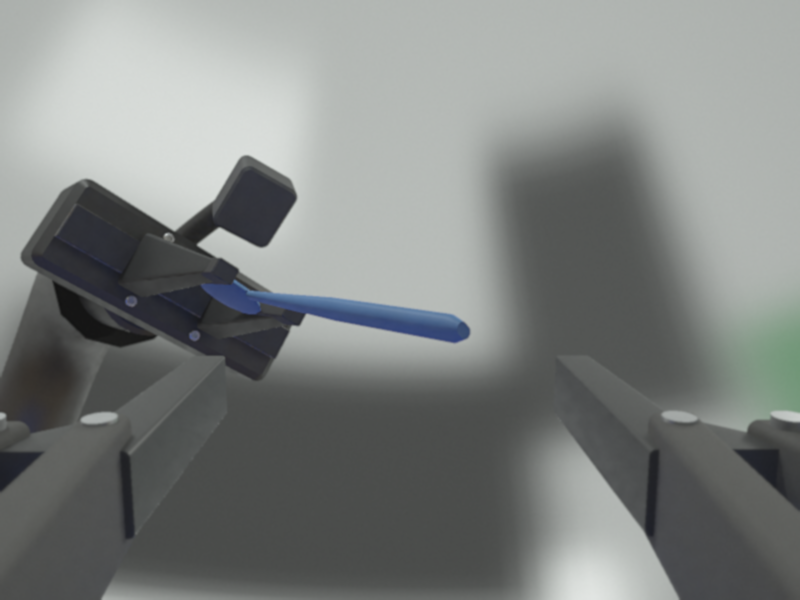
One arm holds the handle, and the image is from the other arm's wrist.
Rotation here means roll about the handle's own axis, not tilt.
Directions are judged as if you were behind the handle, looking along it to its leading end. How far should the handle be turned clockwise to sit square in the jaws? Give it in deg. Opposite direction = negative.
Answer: 11
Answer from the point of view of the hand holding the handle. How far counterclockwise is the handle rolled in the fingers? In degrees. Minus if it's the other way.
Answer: 11
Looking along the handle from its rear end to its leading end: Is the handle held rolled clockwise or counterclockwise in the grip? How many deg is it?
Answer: Counterclockwise, 11°
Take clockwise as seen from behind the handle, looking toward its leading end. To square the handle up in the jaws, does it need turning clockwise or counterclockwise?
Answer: Clockwise
